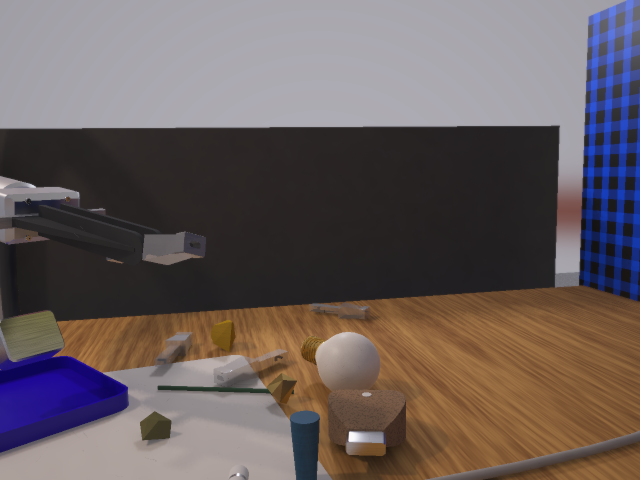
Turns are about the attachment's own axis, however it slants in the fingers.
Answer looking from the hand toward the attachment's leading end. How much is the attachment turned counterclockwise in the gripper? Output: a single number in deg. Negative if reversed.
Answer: 18
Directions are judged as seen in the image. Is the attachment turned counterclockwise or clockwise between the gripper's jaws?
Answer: Clockwise
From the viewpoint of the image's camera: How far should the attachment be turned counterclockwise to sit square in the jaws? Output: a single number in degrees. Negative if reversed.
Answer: 18
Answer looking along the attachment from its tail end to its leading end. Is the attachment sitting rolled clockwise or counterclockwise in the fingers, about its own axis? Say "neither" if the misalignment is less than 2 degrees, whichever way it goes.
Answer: Counterclockwise
